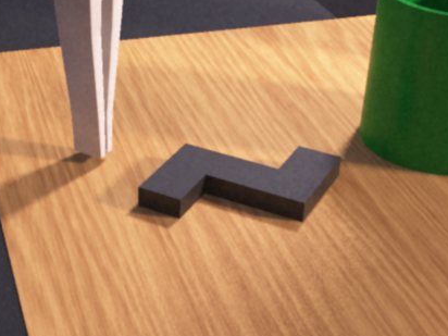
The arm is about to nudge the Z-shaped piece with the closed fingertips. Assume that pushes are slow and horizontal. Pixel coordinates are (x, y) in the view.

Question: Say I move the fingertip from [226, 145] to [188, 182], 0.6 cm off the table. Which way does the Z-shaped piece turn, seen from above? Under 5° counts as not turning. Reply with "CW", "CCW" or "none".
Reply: CCW
